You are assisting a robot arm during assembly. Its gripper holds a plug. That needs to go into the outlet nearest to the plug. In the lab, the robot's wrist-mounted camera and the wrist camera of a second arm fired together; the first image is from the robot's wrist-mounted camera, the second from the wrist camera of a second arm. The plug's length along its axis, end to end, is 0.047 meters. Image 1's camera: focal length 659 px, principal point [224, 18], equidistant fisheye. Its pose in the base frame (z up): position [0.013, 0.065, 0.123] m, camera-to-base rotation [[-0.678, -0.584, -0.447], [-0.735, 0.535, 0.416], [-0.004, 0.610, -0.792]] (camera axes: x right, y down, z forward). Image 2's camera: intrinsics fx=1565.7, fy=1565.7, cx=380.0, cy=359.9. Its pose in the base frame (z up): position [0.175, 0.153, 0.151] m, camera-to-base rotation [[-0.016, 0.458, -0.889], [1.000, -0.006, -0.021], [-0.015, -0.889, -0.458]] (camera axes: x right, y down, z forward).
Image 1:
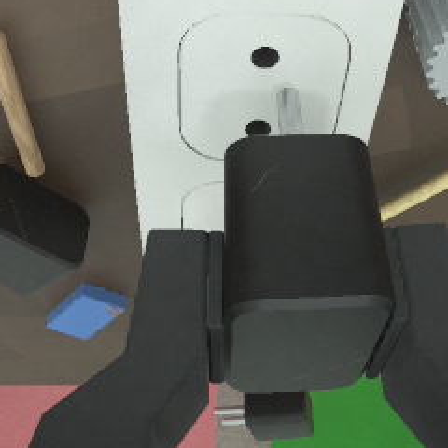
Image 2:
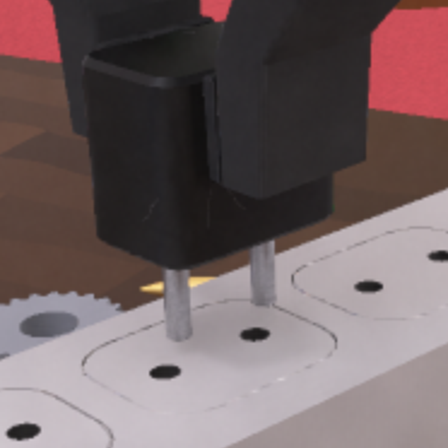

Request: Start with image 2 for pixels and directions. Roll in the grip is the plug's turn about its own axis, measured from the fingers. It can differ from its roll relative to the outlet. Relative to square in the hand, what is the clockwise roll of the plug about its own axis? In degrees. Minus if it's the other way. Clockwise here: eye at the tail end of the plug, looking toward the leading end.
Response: 0

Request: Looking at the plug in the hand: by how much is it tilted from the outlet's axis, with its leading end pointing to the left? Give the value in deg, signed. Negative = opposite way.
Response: 1

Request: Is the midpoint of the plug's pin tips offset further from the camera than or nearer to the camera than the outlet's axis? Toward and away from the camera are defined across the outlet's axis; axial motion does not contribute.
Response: Further

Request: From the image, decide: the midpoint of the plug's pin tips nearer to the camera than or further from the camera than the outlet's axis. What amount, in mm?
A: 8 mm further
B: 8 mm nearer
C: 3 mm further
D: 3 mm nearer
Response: A

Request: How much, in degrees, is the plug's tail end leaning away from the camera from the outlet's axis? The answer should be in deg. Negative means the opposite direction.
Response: 1

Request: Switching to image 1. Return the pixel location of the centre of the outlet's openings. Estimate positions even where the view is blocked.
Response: [261, 95]

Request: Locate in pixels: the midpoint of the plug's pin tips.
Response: [284, 127]

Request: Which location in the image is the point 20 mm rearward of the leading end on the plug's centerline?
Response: [291, 212]

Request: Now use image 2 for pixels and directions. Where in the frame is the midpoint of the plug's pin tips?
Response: [222, 320]

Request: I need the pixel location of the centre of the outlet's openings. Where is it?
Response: [211, 352]

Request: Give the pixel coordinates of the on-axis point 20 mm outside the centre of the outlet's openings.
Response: [203, 241]

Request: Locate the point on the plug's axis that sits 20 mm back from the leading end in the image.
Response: [217, 209]

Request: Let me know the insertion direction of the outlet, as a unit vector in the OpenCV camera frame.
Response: [0.01, 0.89, 0.46]

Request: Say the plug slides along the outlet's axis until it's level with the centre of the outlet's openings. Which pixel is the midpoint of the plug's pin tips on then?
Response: [223, 331]

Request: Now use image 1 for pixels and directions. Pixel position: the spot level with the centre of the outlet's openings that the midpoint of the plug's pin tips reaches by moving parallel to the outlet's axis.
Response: [283, 120]

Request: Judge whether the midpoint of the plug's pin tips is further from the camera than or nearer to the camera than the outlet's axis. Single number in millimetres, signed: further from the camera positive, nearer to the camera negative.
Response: 7

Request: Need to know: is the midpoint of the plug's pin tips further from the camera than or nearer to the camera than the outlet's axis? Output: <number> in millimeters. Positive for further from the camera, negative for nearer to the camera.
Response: 7
